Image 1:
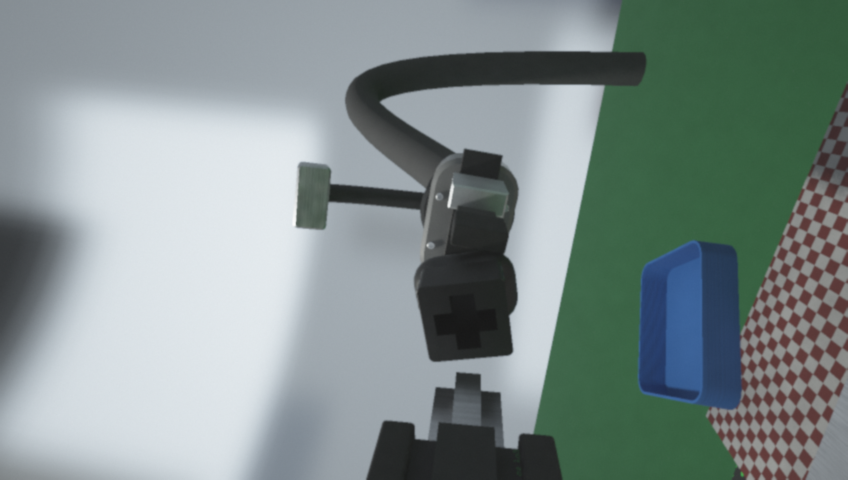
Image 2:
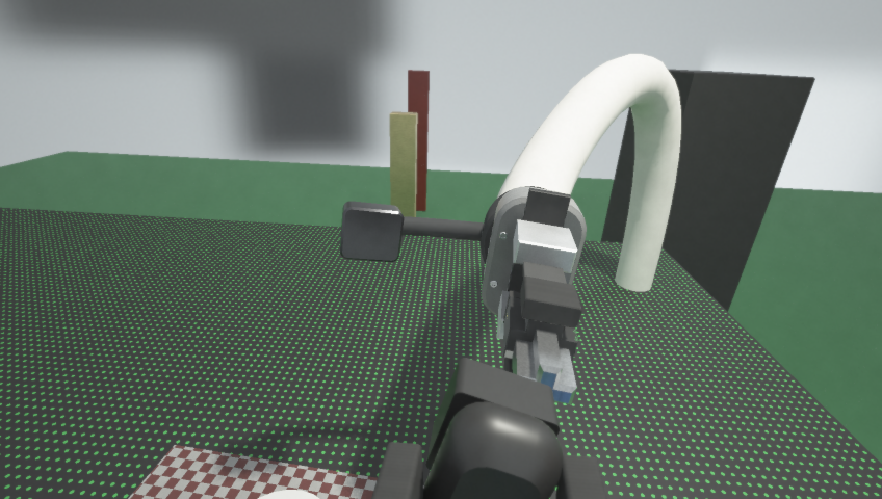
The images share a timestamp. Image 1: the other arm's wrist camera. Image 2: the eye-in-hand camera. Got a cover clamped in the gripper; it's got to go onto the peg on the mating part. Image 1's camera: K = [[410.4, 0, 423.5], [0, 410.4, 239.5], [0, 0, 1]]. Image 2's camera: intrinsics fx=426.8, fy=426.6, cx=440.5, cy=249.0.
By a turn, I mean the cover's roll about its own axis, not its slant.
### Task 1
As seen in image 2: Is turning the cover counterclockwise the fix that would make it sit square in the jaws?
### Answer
Yes
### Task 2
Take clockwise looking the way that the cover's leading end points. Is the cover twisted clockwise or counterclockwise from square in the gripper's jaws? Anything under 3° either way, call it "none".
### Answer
Clockwise
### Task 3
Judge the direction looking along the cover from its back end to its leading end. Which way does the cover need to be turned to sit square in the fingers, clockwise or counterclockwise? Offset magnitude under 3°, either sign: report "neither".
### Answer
Counterclockwise
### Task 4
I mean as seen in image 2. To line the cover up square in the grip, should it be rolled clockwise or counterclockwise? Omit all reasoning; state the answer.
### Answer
Counterclockwise
